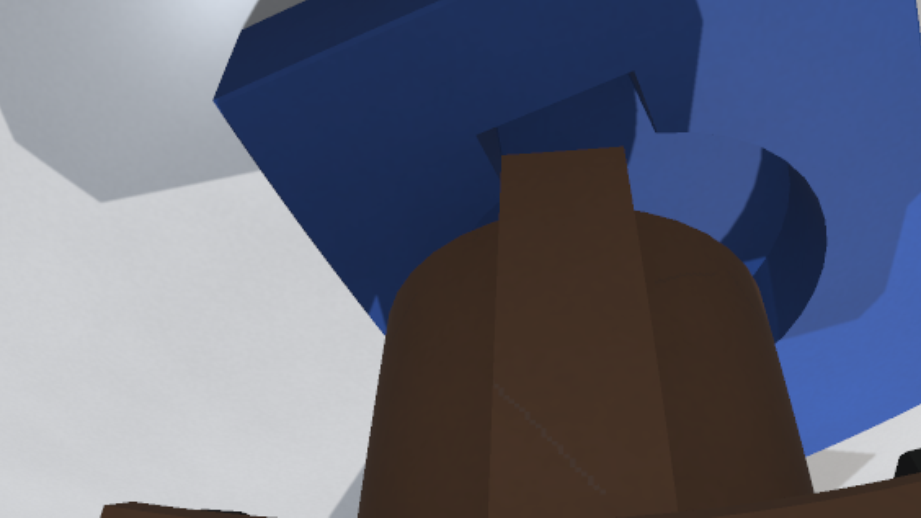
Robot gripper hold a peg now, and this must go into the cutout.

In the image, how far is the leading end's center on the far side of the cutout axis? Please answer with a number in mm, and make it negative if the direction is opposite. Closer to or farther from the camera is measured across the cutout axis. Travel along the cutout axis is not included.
-2.7

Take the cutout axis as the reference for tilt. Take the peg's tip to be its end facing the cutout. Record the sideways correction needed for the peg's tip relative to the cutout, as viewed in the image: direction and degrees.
Left, 7°

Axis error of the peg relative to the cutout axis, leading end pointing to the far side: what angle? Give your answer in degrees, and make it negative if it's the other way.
0

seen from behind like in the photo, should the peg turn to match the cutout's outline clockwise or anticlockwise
anticlockwise

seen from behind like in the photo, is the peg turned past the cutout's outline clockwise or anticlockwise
clockwise
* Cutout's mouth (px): (643, 297)
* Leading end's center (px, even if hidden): (576, 337)
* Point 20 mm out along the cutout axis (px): (697, 460)
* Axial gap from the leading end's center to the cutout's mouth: 5.0 mm
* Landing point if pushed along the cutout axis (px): (567, 300)
